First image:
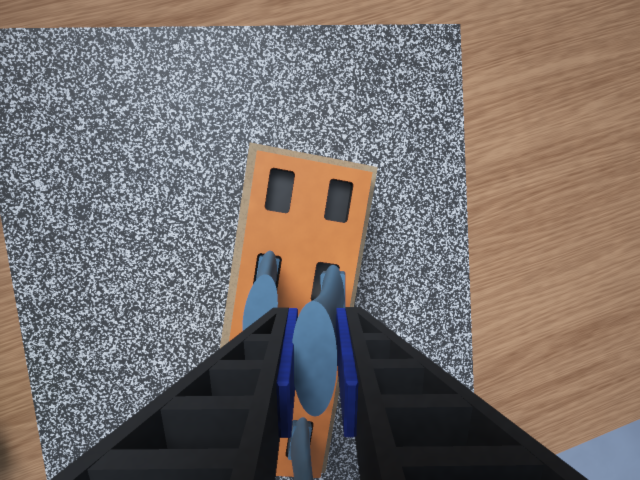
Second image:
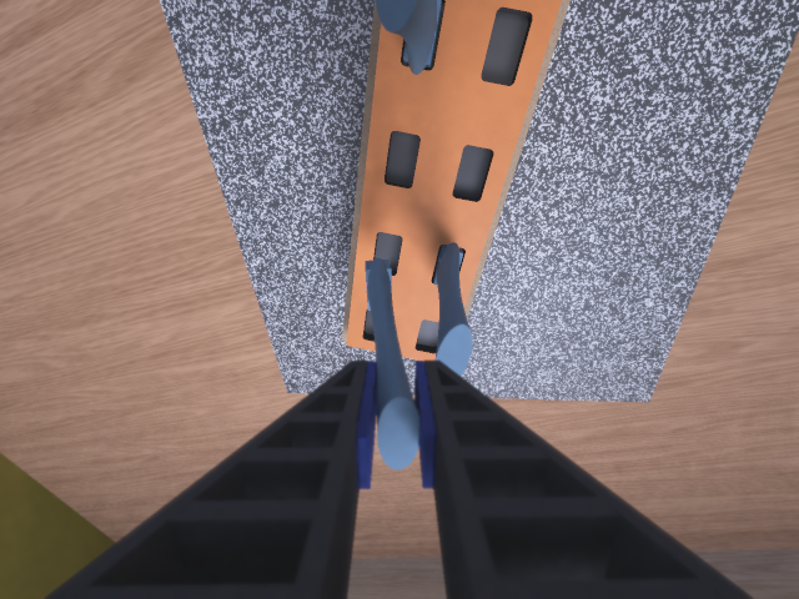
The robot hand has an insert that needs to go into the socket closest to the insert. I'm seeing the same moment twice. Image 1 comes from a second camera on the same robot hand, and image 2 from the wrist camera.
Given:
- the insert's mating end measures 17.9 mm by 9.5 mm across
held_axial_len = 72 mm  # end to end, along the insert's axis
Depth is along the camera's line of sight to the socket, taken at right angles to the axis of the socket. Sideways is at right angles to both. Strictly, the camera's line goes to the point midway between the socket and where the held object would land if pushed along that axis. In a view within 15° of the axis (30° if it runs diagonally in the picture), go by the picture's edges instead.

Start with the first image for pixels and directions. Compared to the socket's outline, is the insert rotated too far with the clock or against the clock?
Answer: against

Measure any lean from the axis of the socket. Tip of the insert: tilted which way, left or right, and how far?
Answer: 13° to the right

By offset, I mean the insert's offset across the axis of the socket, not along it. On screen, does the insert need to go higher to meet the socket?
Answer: No

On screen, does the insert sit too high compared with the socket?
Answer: Yes

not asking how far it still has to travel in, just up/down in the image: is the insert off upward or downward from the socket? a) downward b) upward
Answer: b

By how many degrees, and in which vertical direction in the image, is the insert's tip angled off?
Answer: 2° down
